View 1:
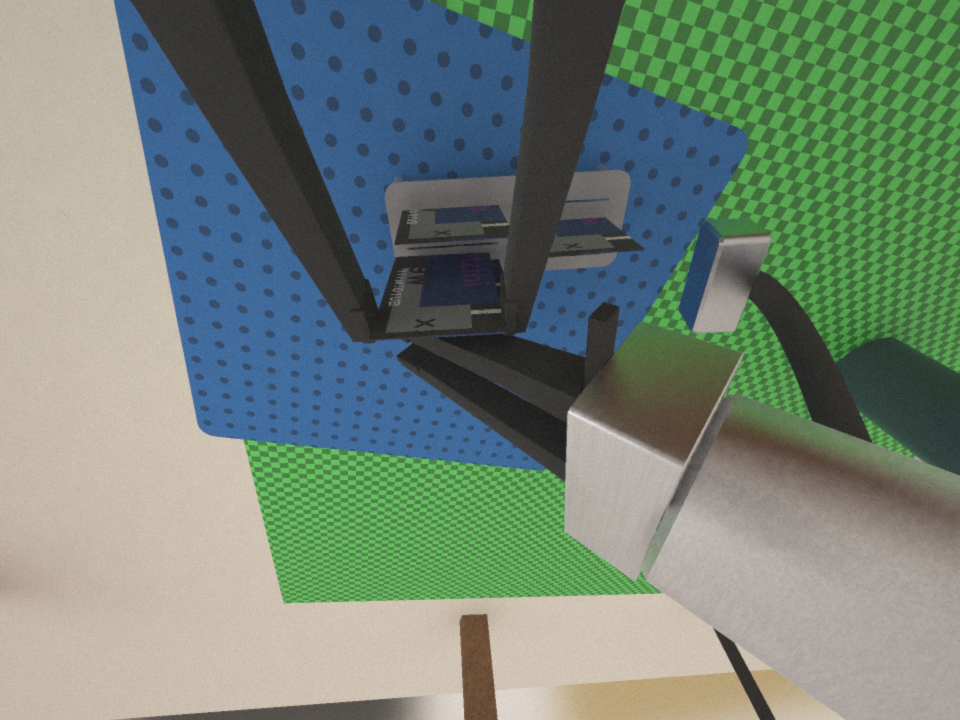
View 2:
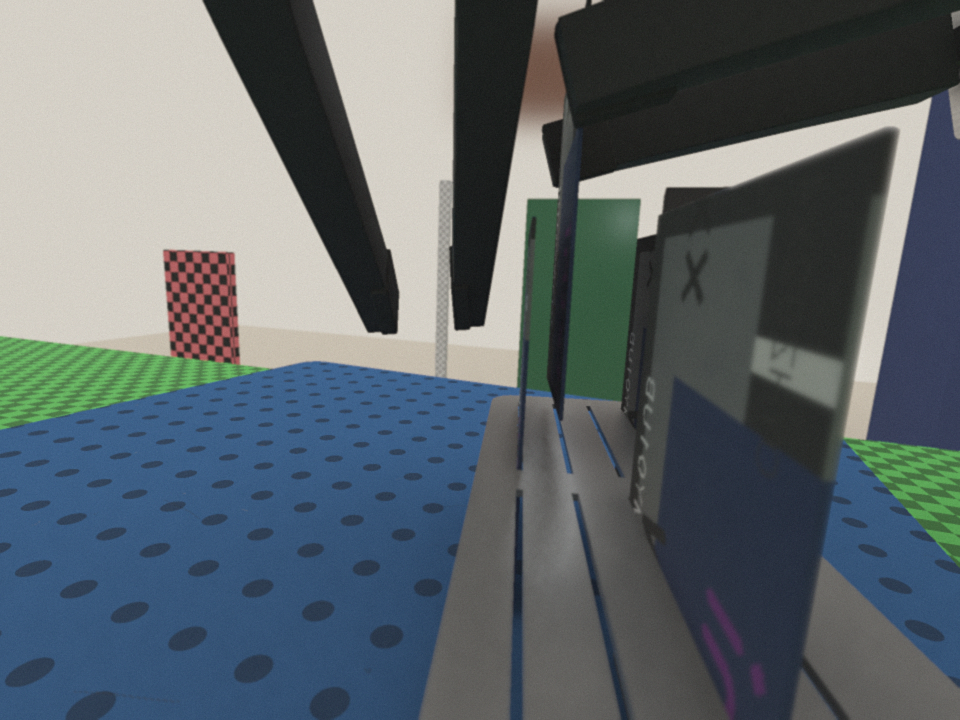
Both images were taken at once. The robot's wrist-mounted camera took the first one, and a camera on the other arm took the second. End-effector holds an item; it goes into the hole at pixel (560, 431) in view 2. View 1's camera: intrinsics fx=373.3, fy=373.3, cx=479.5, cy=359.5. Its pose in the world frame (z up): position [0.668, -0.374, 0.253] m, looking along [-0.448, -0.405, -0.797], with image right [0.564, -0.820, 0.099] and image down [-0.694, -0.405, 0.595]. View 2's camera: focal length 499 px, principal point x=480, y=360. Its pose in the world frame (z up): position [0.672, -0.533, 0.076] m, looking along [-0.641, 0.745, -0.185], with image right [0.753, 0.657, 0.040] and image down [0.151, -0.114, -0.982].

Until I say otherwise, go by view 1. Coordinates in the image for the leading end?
x=442, y=255
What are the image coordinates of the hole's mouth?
x=453, y=246
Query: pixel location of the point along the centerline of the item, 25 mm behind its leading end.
x=441, y=272
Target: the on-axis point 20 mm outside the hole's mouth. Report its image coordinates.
x=455, y=258
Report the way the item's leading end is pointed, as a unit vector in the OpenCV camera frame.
[-0.06, -0.60, 0.80]
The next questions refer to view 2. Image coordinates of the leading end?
x=553, y=395
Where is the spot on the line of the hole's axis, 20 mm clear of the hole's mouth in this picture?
x=566, y=356
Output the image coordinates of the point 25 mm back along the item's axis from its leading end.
x=559, y=303
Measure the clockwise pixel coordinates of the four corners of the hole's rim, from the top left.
x=552, y=404, x=556, y=404, x=573, y=472, x=566, y=471
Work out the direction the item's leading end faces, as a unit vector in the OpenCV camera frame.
[-0.04, 0.99, 0.14]
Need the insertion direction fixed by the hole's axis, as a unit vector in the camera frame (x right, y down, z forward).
[-0.04, 0.98, 0.19]
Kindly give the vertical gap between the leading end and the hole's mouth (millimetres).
8 mm
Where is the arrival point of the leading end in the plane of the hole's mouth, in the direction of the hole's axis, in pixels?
x=551, y=423
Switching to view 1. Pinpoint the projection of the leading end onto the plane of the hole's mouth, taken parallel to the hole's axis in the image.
x=442, y=250
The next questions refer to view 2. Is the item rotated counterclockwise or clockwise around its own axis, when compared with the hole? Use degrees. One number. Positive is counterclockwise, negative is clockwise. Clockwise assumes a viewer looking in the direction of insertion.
0.0
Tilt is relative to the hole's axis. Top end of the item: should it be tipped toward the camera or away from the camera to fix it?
toward
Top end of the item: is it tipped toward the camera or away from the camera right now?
away
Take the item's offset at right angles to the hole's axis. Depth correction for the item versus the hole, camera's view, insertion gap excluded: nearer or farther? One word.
nearer
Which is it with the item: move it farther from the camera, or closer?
Move it closer to the camera, 7 mm.
